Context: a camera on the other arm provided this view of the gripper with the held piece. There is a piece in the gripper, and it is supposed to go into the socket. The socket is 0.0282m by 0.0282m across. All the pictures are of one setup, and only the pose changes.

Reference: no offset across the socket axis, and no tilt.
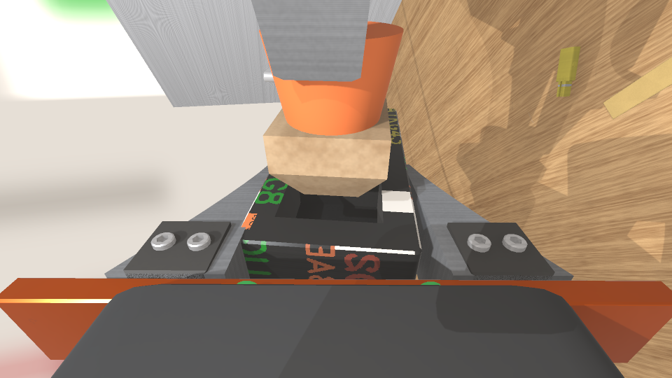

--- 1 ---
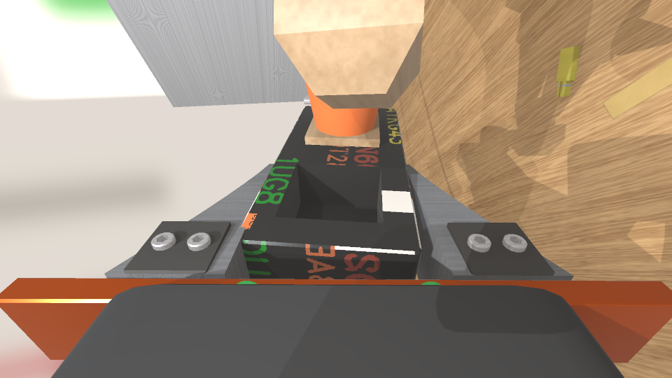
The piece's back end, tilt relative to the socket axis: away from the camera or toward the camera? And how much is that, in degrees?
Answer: Away, 30.2°
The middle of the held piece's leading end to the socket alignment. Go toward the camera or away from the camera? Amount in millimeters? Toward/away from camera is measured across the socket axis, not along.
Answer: Away, 5 mm
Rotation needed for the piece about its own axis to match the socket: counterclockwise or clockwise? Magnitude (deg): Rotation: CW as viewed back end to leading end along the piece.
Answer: Counterclockwise, 9.0°
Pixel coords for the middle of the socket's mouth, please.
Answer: [333, 188]
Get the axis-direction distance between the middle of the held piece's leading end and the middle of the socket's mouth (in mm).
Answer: 28 mm

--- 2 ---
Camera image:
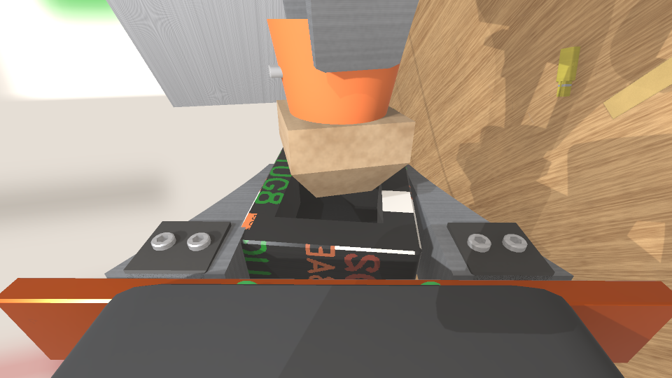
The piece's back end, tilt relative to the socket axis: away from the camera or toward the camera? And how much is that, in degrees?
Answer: Away, 6.1°
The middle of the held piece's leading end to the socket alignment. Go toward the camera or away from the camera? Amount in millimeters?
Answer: Away, 3 mm
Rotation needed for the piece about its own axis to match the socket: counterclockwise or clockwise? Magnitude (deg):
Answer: Clockwise, 20.2°
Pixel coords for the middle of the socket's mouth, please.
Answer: [333, 188]
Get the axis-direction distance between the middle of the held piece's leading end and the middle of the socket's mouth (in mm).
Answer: 5 mm

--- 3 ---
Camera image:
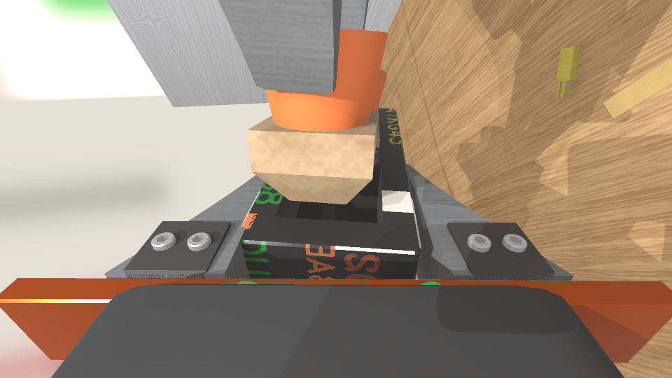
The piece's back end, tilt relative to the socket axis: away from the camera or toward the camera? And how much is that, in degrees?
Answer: Away, 9.9°
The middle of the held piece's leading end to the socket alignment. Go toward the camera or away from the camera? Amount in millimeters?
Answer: Away, 4 mm
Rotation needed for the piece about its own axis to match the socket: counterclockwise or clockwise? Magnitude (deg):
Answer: Counterclockwise, 2.9°
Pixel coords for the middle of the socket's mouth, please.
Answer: [333, 188]
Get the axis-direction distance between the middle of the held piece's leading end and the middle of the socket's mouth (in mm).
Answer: 2 mm

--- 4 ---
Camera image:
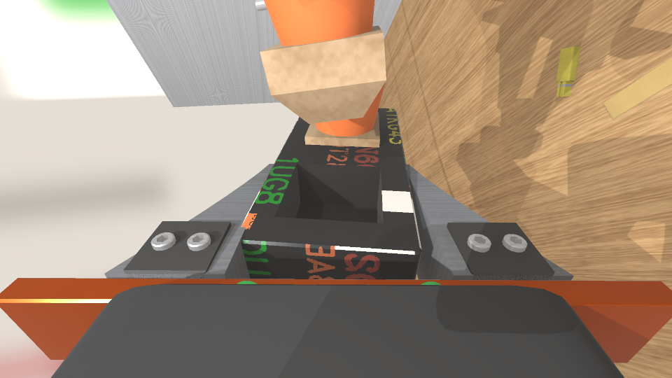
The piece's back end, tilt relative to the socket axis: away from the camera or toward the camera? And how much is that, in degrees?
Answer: Away, 4.2°
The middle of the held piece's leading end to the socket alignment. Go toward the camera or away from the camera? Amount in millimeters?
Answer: Toward, 12 mm
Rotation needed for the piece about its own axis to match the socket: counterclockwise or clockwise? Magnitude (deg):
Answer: Clockwise, 1.4°
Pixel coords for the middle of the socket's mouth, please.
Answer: [333, 188]
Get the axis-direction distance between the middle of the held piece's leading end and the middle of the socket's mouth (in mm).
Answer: 19 mm

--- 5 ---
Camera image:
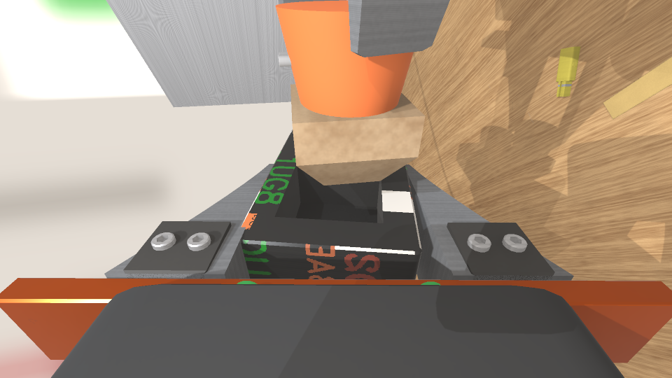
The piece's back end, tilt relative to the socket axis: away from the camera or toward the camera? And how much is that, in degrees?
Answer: 0.0°
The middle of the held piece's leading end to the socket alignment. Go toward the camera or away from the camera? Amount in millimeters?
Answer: Away, 1 mm
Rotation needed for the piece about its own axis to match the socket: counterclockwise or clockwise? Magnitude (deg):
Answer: Clockwise, 13.4°
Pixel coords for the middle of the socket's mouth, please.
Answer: [333, 188]
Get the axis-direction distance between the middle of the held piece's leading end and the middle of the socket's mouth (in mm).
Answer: 7 mm

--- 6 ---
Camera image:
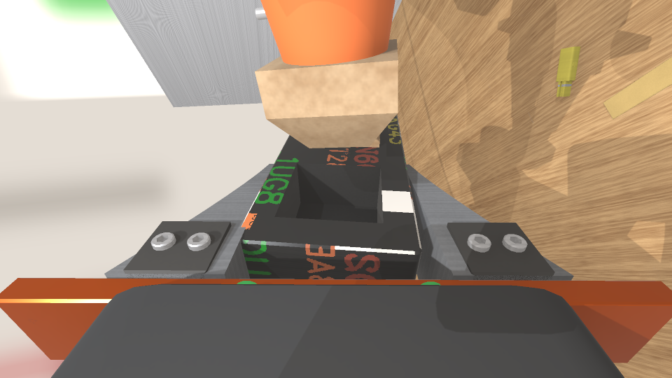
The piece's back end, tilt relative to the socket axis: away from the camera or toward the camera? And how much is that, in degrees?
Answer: Away, 2.0°
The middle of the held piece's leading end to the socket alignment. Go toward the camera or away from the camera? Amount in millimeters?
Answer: 0 mm
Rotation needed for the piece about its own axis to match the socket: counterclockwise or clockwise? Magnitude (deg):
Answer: Counterclockwise, 3.3°
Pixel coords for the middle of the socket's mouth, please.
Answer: [333, 188]
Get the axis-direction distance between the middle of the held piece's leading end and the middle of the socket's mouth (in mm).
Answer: 17 mm

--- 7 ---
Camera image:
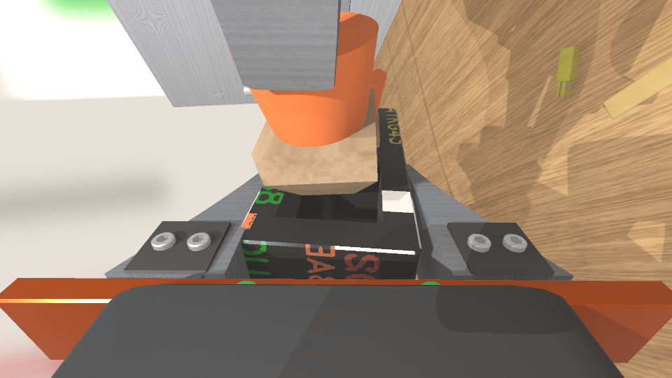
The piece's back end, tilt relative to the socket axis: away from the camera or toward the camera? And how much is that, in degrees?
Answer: Toward, 8.6°
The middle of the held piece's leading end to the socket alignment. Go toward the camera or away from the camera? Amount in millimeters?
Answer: Toward, 2 mm
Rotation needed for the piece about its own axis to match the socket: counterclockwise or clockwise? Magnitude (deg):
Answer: Clockwise, 0.8°
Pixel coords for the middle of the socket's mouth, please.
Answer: [333, 188]
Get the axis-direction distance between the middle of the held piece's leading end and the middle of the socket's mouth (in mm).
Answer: 3 mm
